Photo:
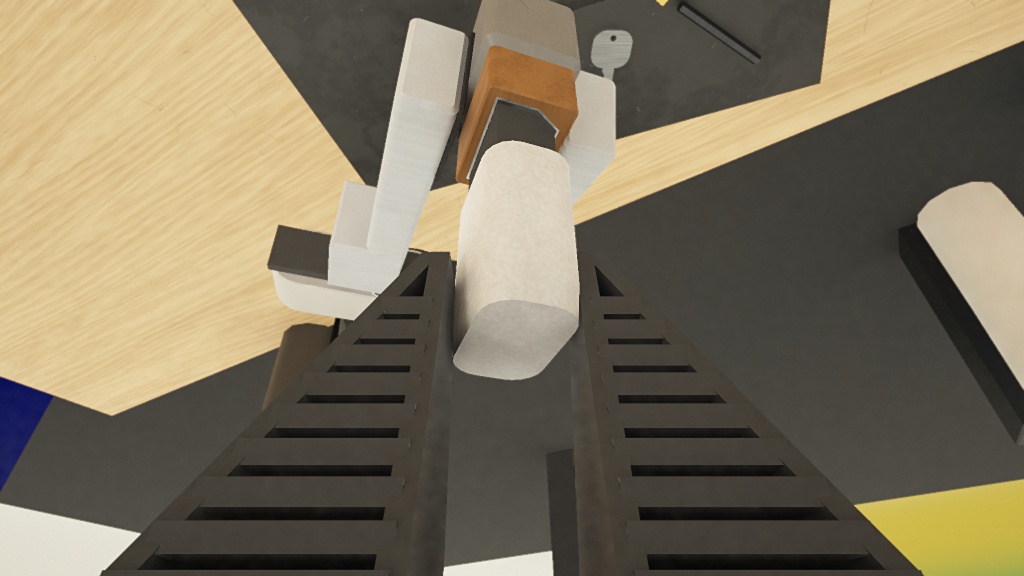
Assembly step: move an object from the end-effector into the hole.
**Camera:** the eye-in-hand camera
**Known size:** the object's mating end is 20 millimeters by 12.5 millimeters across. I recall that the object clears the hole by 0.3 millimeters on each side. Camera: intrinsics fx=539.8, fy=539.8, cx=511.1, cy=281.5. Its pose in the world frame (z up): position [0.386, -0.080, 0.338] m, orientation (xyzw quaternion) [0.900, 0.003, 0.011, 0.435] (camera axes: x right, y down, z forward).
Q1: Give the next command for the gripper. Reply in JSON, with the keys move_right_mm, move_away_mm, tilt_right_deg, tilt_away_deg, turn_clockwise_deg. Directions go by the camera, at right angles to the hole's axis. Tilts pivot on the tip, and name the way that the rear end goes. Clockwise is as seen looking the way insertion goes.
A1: {"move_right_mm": 0.2, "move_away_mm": 0.0, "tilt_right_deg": 0, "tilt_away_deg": 0, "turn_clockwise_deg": 0}
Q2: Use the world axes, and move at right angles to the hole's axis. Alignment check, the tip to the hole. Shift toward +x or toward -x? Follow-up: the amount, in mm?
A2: +x, 0.2 mm
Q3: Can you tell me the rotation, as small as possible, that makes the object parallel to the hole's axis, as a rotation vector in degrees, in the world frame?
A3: [0, 0, 0]
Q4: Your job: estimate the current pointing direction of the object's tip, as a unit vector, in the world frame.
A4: [0.02, 0.04, -1.00]
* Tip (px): (512, 150)
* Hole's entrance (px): (513, 149)
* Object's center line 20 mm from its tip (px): (512, 225)
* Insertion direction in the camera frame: [0.00, -0.81, 0.59]
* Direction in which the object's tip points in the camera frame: [0.00, -0.81, 0.59]
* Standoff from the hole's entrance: 0.4 mm
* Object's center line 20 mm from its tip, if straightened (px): (512, 225)
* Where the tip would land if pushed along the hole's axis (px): (512, 149)
